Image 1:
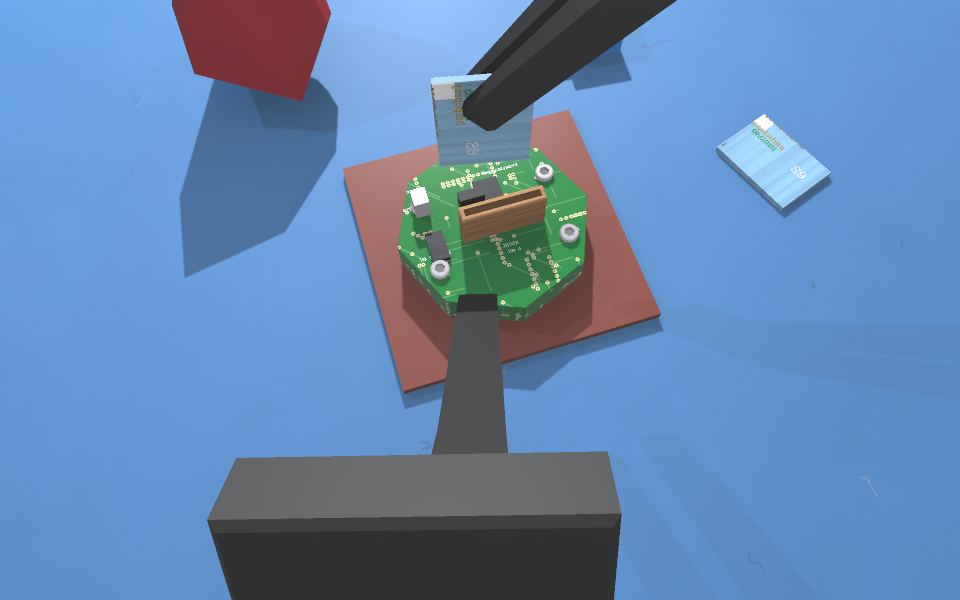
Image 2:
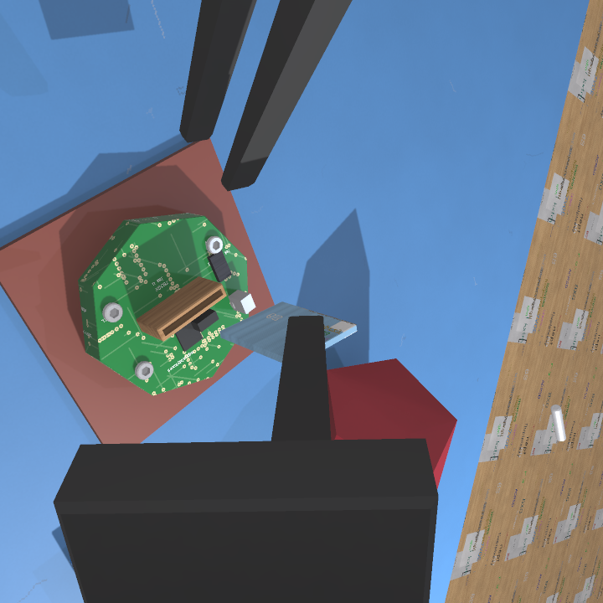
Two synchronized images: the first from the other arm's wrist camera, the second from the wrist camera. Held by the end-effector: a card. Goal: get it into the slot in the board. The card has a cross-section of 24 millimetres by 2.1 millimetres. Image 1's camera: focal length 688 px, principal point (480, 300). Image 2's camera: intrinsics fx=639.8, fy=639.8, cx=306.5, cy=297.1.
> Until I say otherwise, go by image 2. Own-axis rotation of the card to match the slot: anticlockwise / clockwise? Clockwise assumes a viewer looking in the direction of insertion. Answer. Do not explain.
anticlockwise
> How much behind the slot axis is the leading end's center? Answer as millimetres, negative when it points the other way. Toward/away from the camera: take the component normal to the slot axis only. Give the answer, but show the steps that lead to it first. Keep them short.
Image 2: leading end at (252, 318), slot at (193, 311)
Image 1: leading end at (484, 160), slot at (502, 202)
Let g be the gap along the axis, d the offset away from image 2's camera, and s the offset downward in image 2
s ≈ -4.2 mm
In image 2 it looks 16.8 mm out along the axis: 0.58 g + 0.82 d + 0.01 s = 16.8
In image 1 it looks -5.4 mm across the axis (right is positive): -0.86 d + 0.52 s = -5.4
Solving: g = 23.8 mm, d = 3.7 mm
=> 3.7
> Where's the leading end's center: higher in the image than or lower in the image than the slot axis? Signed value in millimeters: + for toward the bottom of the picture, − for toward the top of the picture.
-4.2
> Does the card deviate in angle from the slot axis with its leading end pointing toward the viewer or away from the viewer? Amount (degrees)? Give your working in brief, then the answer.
If it were straight, the card would be seen about 40° from end-on
It's seen about 40° from end-on
Its back end leans 40 - 40 = 0°
=> 0 degrees
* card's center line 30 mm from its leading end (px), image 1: (483, 83)
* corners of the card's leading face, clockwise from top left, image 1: (439, 160), (528, 153), (528, 159), (439, 166)
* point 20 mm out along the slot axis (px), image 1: (504, 163)
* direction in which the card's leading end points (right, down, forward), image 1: [0.01, 0.40, 0.92]
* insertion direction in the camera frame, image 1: [0.01, 0.40, 0.92]
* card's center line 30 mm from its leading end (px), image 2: (321, 343)
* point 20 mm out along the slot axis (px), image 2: (230, 325)
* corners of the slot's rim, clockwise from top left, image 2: (162, 330), (220, 288), (223, 294), (165, 336)
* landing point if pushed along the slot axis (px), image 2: (207, 303)
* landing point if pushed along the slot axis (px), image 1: (484, 206)
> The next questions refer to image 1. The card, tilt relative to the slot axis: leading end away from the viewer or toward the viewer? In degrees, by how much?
0 degrees
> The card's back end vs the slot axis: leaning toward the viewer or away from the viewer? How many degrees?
0 degrees
